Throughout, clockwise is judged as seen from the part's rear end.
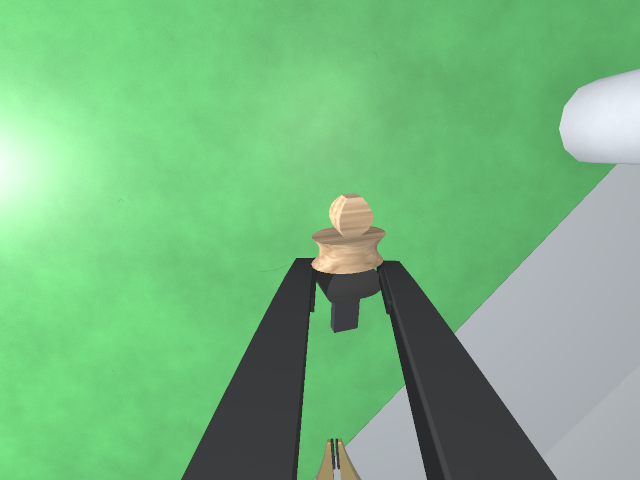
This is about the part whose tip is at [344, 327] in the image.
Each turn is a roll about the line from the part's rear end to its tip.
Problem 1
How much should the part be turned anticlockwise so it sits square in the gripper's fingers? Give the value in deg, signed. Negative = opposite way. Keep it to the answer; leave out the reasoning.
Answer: -21
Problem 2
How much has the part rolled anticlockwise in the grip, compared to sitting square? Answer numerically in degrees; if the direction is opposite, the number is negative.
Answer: 21
